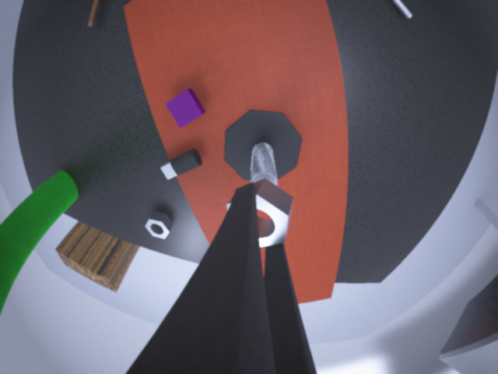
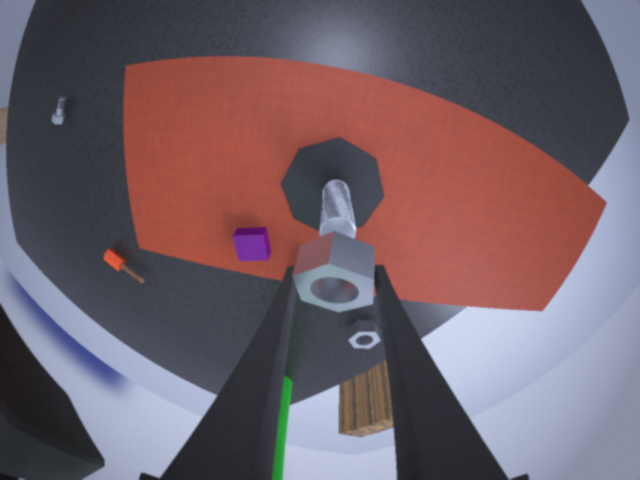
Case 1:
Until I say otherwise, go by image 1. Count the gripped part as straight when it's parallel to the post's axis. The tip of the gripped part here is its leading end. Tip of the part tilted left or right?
Right
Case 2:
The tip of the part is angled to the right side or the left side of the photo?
It is angled to the right side.
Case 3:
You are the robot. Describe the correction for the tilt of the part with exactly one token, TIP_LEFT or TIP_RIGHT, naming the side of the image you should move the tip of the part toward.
TIP_LEFT
